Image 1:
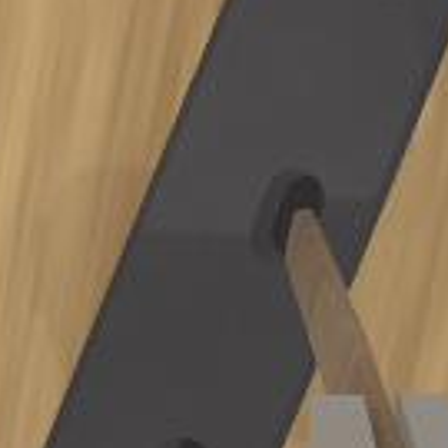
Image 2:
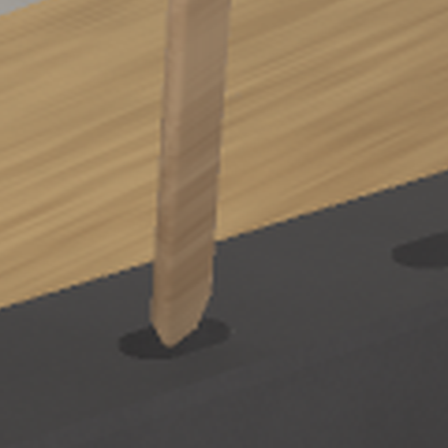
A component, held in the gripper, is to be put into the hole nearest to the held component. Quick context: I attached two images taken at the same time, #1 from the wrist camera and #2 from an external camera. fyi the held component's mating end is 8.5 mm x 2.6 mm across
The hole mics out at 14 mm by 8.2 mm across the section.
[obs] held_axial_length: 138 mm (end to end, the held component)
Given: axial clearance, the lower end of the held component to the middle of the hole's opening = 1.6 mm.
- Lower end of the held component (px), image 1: x=296, y=229
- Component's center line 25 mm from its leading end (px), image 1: x=319, y=291
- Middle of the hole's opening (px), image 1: x=286, y=217
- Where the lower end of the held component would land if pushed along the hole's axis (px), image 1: x=297, y=229
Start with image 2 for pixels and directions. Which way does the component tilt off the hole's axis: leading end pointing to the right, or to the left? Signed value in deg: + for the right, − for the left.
-2
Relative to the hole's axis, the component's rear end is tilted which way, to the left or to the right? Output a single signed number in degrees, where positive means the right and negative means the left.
2
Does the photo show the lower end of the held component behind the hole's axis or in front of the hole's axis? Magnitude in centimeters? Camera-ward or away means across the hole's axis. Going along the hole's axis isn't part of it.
0.22 cm in front
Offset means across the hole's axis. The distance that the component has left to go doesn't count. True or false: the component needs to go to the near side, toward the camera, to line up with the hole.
False
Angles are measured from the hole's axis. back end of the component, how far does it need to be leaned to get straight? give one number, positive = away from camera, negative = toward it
+19°
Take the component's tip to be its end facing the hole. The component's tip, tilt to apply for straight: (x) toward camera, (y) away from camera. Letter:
x
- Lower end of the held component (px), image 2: x=179, y=332
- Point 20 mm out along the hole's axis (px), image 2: x=178, y=164
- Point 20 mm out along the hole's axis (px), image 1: x=275, y=217
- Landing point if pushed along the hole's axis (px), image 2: x=179, y=346
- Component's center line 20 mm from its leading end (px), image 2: x=188, y=190
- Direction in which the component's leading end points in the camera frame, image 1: [-0.05, -0.23, 0.97]
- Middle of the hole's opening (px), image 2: x=174, y=338
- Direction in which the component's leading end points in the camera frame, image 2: [-0.05, 0.70, 0.71]
